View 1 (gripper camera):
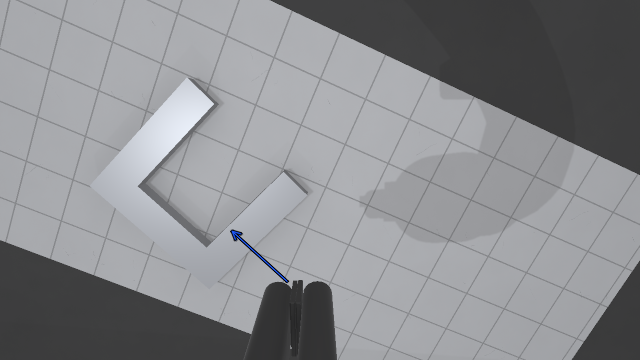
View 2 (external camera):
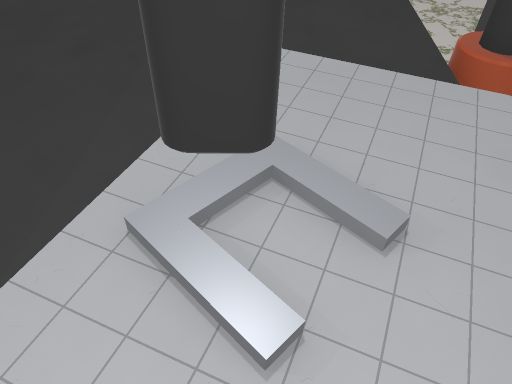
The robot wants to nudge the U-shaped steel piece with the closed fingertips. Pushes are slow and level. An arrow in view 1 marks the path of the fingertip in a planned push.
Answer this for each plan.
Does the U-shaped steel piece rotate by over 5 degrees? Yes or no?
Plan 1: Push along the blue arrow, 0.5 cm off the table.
No
